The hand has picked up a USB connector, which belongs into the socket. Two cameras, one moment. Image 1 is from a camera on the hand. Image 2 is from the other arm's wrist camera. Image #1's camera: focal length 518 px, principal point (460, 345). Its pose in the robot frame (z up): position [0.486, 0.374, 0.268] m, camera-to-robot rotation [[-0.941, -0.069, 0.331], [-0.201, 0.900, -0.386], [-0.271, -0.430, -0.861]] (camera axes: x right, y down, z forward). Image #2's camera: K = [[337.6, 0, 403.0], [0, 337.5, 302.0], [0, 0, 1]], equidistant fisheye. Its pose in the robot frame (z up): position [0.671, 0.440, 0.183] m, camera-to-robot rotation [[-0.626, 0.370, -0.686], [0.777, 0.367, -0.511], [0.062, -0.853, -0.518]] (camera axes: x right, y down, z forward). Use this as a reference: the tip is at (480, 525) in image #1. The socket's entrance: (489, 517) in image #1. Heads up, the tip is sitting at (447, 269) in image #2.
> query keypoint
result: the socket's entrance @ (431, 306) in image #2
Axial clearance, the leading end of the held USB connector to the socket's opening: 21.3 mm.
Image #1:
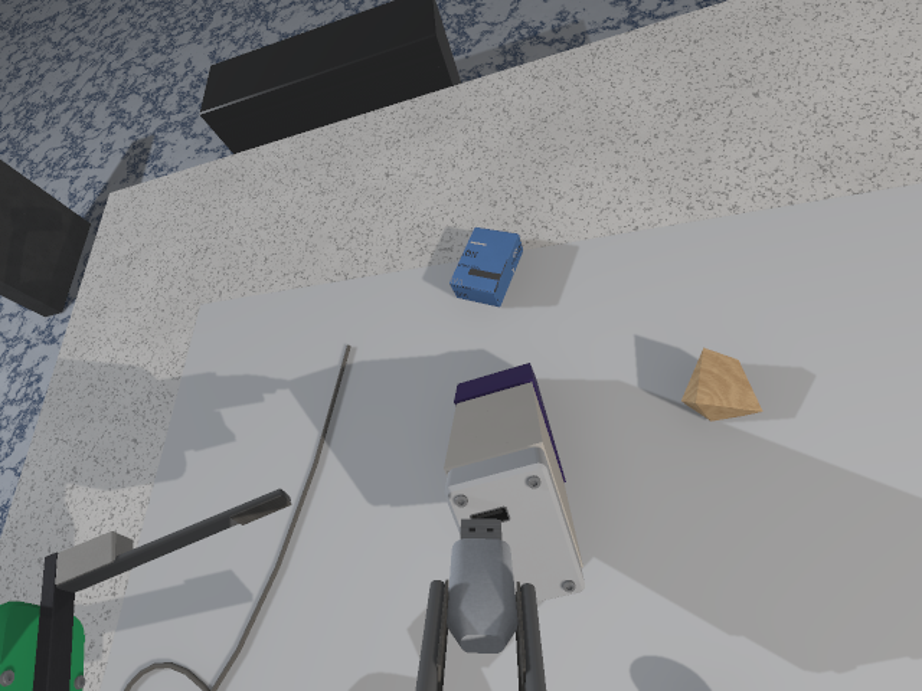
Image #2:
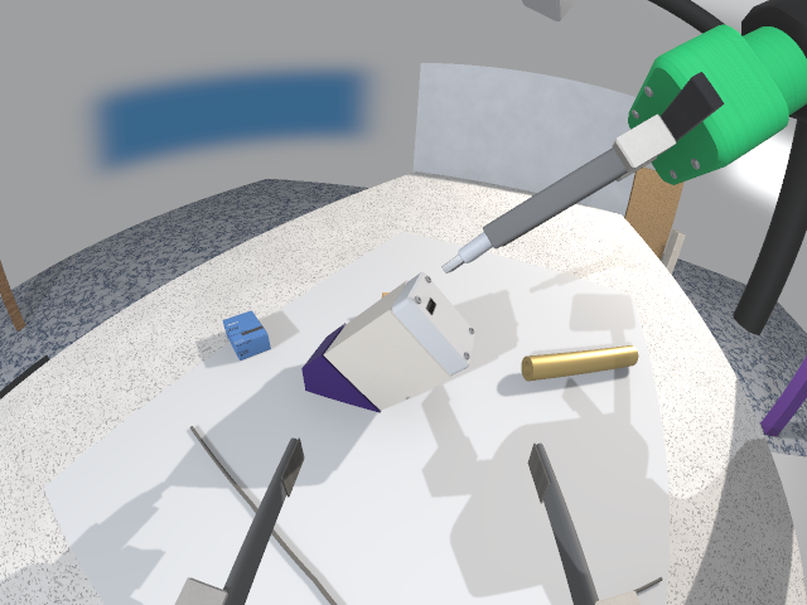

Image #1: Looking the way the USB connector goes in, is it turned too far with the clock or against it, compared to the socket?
With it
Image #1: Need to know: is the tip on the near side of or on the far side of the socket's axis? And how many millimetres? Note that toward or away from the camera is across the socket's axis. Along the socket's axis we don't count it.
Near side, 12 mm
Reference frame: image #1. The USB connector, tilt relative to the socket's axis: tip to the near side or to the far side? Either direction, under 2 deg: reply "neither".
neither
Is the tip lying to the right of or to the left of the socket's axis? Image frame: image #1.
Left
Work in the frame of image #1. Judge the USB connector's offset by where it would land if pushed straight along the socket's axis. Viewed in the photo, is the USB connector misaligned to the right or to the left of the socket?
Left
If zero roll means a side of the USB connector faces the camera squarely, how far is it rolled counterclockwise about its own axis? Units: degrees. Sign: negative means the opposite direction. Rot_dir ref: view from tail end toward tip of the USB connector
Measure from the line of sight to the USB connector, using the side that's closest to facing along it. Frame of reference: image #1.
-2
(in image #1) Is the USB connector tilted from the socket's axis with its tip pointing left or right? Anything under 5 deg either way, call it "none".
none
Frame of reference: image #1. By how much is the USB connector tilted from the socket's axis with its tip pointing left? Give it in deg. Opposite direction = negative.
2
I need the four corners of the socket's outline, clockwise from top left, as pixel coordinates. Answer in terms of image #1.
(470, 516), (504, 507), (509, 519), (475, 527)
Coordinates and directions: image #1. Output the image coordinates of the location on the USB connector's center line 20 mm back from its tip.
(481, 569)
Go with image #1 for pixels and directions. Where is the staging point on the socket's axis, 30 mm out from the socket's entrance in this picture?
(488, 579)
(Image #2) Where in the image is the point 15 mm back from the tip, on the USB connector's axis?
(469, 253)
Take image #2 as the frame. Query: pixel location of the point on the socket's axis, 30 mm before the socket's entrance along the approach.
(474, 279)
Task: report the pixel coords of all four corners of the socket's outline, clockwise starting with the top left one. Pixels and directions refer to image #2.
(430, 298), (436, 304), (431, 315), (426, 308)
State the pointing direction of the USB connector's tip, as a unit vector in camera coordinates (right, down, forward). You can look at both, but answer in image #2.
[-0.72, 0.51, 0.48]
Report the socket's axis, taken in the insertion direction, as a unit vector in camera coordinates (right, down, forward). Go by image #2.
[-0.71, 0.48, 0.51]
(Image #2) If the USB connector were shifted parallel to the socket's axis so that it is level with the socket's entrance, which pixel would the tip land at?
(417, 289)
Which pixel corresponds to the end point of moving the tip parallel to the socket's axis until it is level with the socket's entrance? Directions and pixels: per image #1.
(482, 486)
